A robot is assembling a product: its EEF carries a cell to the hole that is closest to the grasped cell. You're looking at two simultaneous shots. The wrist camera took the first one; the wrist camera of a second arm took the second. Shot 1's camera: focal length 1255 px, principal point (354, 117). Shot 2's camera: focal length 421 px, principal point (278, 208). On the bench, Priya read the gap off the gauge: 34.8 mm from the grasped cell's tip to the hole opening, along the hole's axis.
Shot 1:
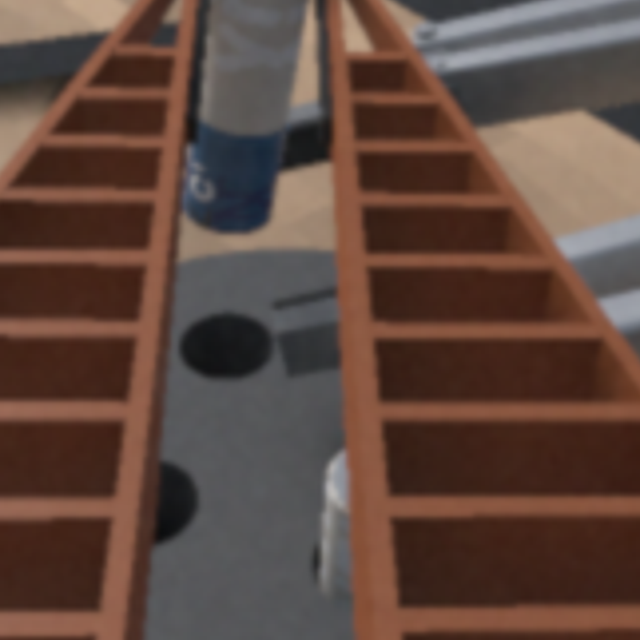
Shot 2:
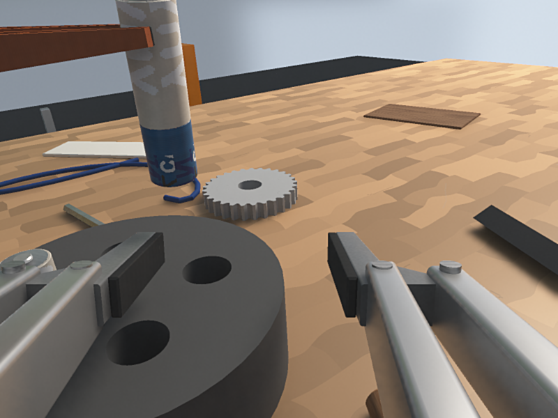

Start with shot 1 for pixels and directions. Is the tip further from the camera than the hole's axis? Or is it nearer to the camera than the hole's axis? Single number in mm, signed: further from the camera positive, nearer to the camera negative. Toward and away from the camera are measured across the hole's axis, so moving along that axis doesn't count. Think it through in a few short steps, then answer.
Shot 1: tip at (227, 210), hole at (226, 345)
Shot 2: tip at (174, 176), hole at (206, 269)
Let g be the gap along the axis, d the offset away from shot 1's camera, and s the offset to the right in shot 1
s ≈ 0.0 mm
In shot 1 it looks 21.1 mm out along the axis: 0.72 g + 0.69 d = 21.1
In shot 2 it looks -5.4 mm across the axis (right is positive): 0.96 d - 0.27 s = -5.4
Solving: g = 34.7 mm, d = -5.6 mm
Final answer: -5.6

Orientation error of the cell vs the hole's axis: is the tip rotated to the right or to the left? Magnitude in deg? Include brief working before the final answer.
Tip at (227, 210)
30 mm back along its center line: (252, 43)
If it were straight, that would be at (227, 47)
The difference has a component of 25.0 px to the right
At about 6.87 px/mm, that's 25.0 / 6.87 = 3.6 mm
Its top leans asin(3.6 / 30) = 7° that way, so its tip points to the left
Final answer: left, 7°

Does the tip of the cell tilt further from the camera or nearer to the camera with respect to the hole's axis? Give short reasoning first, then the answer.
Tip at (227, 210)
30 mm back along its center line: (252, 43)
If it were straight, that would be at (227, 47)
The difference has a component of 5.6 px further from the camera
At about 3.48 px/mm, that's 5.6 / 3.48 = 1.6 mm
Its top leans asin(1.6 / 30) = 3° that way, so its tip points nearer to the camera
Final answer: nearer
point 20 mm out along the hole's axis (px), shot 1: (227, 259)
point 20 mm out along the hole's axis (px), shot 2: (198, 218)
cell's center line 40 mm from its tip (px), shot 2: (152, 40)
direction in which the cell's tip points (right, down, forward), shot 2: [0.00, 0.83, 0.55]
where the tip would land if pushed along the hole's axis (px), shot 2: (190, 269)
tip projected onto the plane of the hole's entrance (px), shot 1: (226, 368)
